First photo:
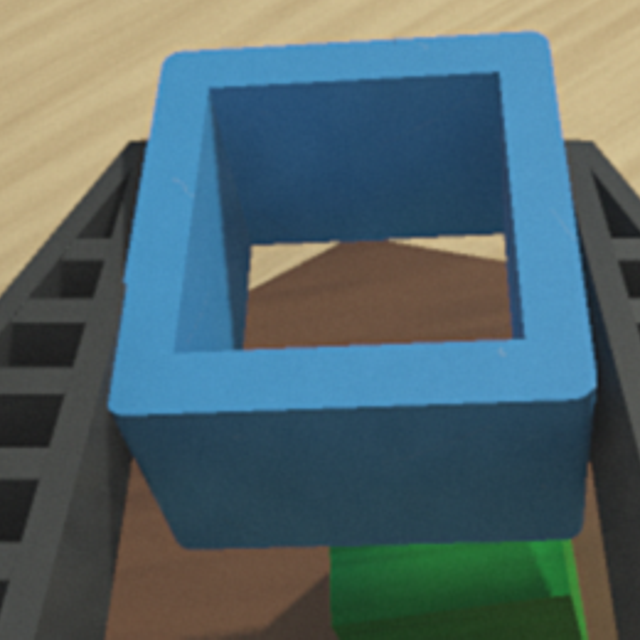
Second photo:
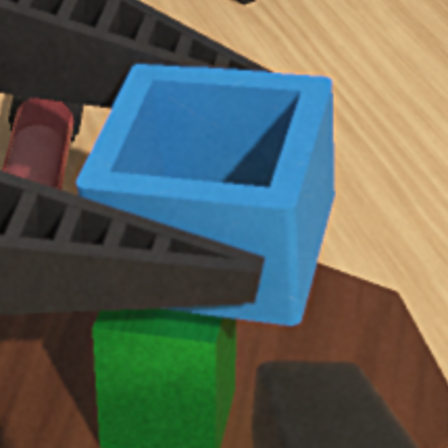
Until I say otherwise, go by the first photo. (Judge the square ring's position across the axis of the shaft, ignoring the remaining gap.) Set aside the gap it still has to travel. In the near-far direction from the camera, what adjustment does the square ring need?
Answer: Move it nearer the camera.

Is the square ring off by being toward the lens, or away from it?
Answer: Away from the lens, 7.7 mm.

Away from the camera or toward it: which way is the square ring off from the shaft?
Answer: away

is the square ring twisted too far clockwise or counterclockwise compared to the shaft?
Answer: clockwise

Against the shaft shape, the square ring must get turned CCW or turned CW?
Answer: CCW

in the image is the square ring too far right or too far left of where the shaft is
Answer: too far left

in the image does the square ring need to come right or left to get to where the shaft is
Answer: right

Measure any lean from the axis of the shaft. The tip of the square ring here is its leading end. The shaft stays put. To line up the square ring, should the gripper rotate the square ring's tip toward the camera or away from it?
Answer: Rotate the tip 4° toward the camera.

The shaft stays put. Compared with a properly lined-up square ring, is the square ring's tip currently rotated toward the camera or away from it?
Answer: The tip is rotated 4° away from the camera.

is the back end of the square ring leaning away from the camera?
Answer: no

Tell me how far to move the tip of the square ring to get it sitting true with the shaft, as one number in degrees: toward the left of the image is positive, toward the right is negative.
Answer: -6°

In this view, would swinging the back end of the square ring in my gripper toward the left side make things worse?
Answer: No

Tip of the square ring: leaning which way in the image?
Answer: Left
